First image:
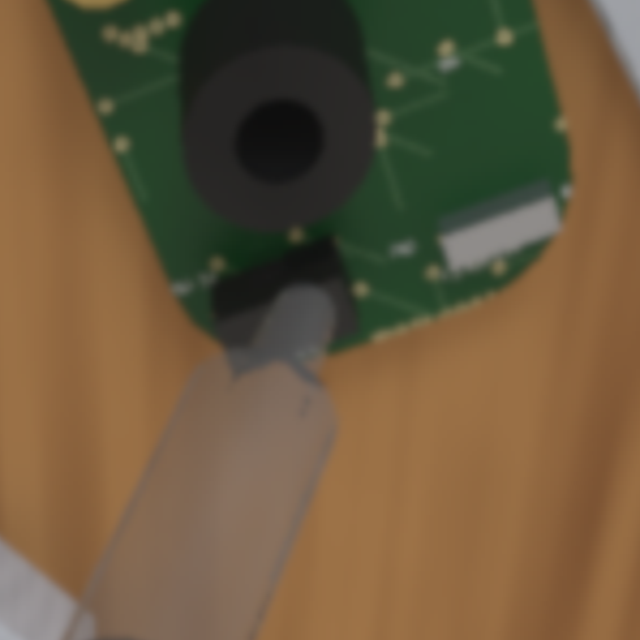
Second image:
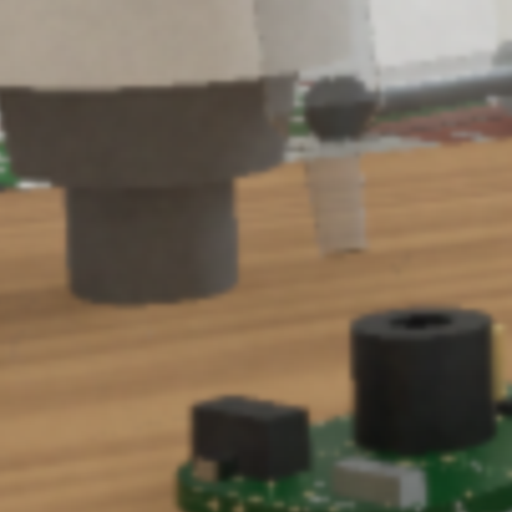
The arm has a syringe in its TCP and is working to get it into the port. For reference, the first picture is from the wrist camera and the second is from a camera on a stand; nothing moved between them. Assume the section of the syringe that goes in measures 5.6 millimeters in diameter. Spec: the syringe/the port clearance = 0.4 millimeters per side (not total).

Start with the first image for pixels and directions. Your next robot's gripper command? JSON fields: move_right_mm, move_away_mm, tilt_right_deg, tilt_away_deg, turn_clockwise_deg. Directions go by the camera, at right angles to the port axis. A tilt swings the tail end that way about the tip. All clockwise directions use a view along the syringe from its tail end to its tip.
{"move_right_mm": -0.6, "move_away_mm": -8.9, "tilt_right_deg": 17, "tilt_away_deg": 4, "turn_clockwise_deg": 0}
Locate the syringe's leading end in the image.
(305, 313)
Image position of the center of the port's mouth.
(279, 142)
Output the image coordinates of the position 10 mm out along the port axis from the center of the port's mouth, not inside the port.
(287, 216)
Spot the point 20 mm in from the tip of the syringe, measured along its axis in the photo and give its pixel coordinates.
(235, 471)
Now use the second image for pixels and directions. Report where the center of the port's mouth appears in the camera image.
(421, 321)
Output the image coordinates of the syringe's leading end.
(343, 252)
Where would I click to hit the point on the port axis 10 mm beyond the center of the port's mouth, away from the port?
(418, 221)
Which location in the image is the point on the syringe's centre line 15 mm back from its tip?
(323, 100)
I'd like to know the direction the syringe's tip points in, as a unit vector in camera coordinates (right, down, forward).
[0.15, 0.98, -0.15]
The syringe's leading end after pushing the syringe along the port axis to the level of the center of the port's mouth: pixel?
(346, 335)
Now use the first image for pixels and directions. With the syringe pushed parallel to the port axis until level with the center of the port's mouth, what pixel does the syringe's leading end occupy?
(298, 251)
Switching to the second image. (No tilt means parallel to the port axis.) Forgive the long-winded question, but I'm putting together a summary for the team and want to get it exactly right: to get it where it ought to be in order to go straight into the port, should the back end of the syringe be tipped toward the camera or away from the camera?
Toward
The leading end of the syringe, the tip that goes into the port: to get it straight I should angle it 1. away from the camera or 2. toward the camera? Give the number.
1
